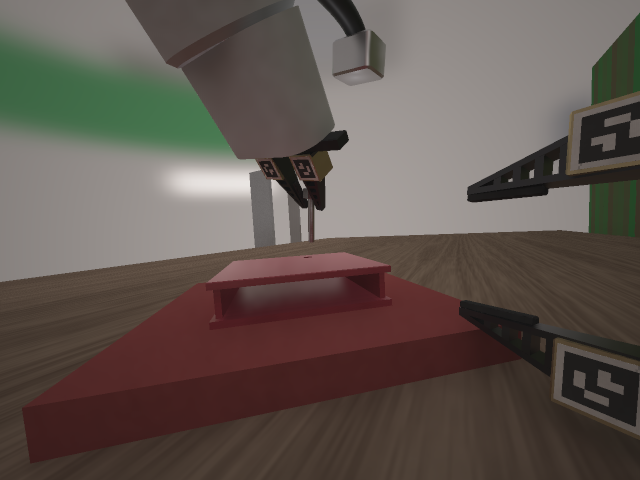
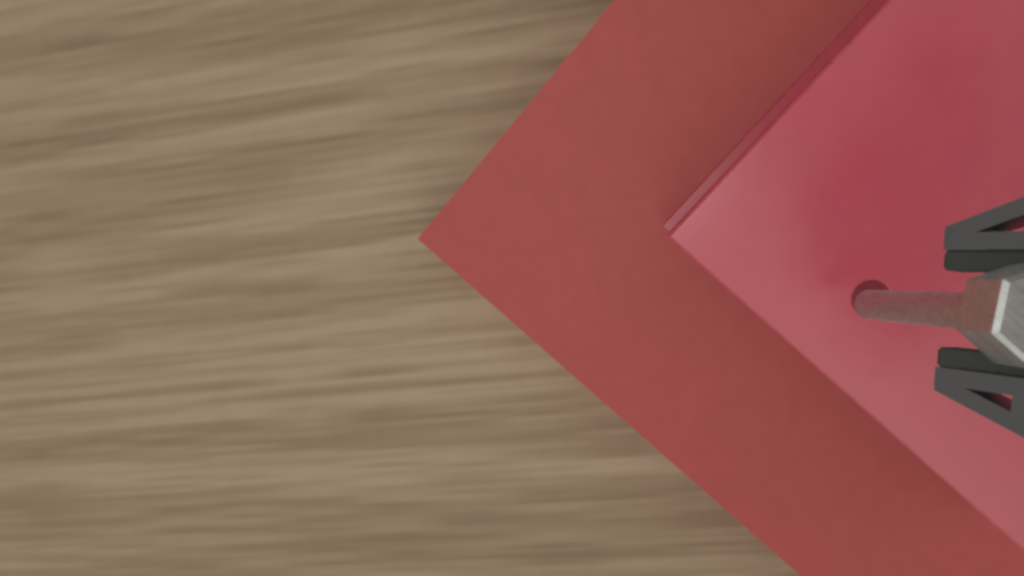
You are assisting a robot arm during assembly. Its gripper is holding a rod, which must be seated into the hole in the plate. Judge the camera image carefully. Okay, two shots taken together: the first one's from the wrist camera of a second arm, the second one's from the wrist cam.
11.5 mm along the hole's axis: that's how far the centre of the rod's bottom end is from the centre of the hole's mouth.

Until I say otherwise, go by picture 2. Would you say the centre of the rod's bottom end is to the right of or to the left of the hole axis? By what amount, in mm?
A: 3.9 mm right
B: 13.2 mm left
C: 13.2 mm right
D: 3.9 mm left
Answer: D

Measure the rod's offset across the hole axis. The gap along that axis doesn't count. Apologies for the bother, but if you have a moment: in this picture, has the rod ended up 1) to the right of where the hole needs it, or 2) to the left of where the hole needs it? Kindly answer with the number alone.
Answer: 2

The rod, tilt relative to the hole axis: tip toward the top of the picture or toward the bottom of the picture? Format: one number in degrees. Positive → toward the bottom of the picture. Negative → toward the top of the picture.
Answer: 10.4

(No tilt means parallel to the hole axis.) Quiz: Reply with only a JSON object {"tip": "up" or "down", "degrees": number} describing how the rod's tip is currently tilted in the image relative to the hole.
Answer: {"tip": "down", "degrees": 10.4}

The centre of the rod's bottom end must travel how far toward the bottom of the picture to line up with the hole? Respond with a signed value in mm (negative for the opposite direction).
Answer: 1.2

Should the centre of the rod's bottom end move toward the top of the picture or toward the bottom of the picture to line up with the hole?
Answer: Down
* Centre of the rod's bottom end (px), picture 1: [311, 241]
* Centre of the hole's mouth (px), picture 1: [307, 257]
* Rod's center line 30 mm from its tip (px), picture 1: [311, 201]
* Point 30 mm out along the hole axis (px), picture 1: [305, 217]
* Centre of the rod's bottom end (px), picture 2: [869, 304]
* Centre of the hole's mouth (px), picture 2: [871, 298]
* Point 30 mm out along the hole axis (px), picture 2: [943, 342]
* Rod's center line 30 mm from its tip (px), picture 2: [989, 312]
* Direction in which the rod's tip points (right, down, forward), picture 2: [0.01, -0.01, 1.00]
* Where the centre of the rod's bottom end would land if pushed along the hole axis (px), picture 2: [848, 291]
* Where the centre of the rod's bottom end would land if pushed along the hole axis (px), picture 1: [312, 256]

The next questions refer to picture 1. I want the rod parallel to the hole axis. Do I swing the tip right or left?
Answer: Right

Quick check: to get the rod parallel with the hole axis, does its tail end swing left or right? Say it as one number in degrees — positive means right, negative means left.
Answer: -2.6
